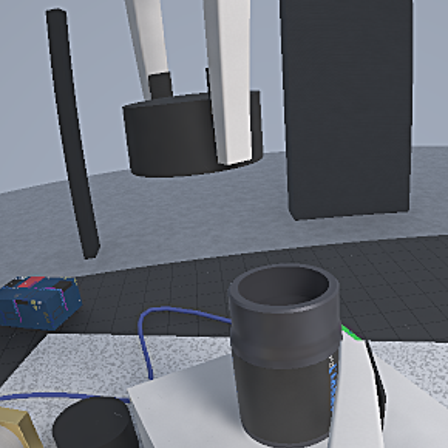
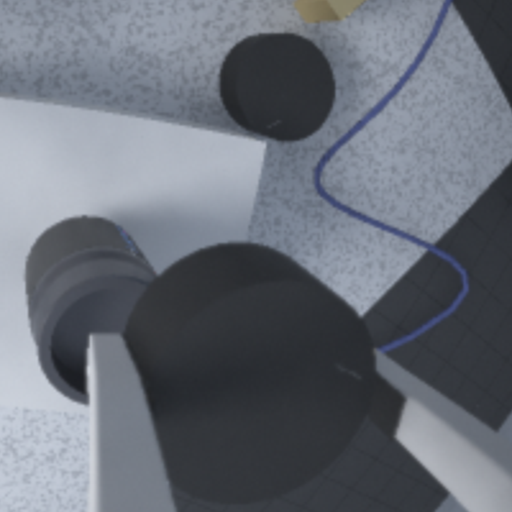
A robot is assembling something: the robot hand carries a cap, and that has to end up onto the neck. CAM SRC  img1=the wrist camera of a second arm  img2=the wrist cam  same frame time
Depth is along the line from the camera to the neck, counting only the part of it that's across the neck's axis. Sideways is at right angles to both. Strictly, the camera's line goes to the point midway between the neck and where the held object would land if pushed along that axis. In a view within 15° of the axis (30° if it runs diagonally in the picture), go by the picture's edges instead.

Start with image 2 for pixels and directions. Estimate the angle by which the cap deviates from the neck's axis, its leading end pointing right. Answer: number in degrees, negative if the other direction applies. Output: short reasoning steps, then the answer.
Leading end at x=227, y=348
20 mm back along its center line: x=254, y=385
If it were straight, that would be at x=254, y=385
The difference has a component of 0.0 px left
At about 4.24 px/mm, that's 0.0 / 4.24 = 0.0 mm
Its rear end leans asin(0.0 / 20) = 0° that way
So: 0

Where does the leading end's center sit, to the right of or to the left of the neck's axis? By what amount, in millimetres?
Right, 31.0 mm

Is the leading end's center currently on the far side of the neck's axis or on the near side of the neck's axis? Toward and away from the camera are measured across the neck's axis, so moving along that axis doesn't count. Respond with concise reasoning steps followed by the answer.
Image 2: leading end at x=227, y=348, neck at x=110, y=345
Image 1: leading end at x=197, y=161, neck at x=283, y=284
Let g be the gap along the axis, d the offset away from image 2's camera, and s the offset to the right in image 2
s ≈ 31.0 mm
In image 2 it looks 11.2 mm out along the axis: 0.45 g + 0.88 d - 0.13 s = 11.2
In image 1 it looks 55.1 mm out along the axis: 0.9 g + 0.39 d + 0.18 s = 55.1
Solving: g = 61.1 mm, d = -13.9 mm
So: Near side

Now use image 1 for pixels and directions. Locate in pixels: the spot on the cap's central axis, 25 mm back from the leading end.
x=191, y=104

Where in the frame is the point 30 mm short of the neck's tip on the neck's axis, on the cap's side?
x=280, y=223

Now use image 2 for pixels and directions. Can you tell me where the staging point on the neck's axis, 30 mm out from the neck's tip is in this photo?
x=125, y=386

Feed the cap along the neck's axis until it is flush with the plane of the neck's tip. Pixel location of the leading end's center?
x=171, y=271

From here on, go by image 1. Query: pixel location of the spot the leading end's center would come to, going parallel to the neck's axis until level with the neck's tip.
x=211, y=288
